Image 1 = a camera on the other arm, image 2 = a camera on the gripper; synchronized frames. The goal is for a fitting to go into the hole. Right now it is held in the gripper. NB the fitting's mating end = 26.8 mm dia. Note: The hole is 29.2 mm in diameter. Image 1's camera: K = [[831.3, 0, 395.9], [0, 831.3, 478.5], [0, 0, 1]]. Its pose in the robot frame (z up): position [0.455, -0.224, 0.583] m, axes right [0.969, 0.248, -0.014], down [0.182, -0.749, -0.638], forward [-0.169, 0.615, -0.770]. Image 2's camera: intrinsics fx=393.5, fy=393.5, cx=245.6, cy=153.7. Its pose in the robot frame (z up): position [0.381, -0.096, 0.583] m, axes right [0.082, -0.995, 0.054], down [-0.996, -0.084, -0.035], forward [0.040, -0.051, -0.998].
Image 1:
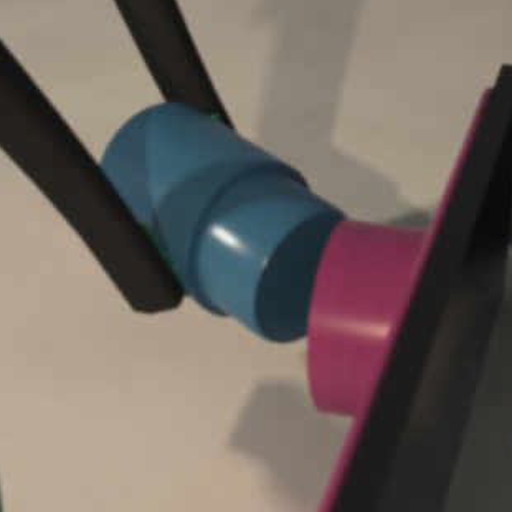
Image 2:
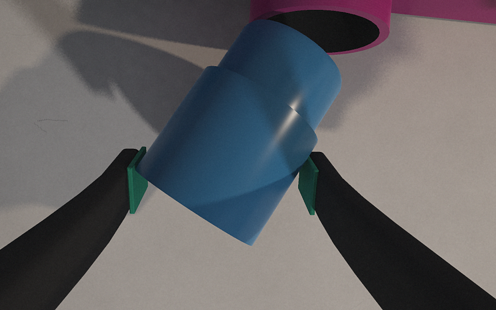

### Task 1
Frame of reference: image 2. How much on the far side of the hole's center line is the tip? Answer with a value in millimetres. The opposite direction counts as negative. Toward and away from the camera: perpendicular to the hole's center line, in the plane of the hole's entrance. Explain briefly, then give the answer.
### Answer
Image 2: tip at x=293, y=57, hole at x=316, y=34
Image 1: tip at x=308, y=280, hole at x=338, y=318
Let g be the gap along the axis, d the offset away from image 2's camera, and s the offset to the right in image 2
s ≈ -5.1 mm
In image 2 it looks 5.3 mm out along the axis: 0.94 g + 0.34 d + 0.01 s = 5.3
In image 1 it looks -5.7 mm across the axis (down is positive): 0.86 d + 0.51 s = -5.7
Solving: g = 7.0 mm, d = -3.6 mm
=> -3.6
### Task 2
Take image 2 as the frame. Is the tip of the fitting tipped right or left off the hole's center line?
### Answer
Right
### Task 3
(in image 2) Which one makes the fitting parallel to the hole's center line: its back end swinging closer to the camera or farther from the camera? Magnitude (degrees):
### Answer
10° farther
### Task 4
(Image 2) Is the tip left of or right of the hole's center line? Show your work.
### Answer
Tip at x=293, y=57, hole at x=316, y=34
Gap along the axis ≈ 7.0 mm
Pushed straight in, it lands at x=295, y=28
Its miss has a component of 21.3 px left
Scale that way ≈ 4.2 px/mm
Offset = 21.3 / 4.2 = 5.1 mm
=> Left
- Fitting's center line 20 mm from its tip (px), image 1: x=235, y=230
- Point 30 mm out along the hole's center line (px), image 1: x=179, y=293
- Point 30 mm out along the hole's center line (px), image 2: x=307, y=157
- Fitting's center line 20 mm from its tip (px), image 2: x=247, y=127
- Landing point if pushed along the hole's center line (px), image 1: x=346, y=286
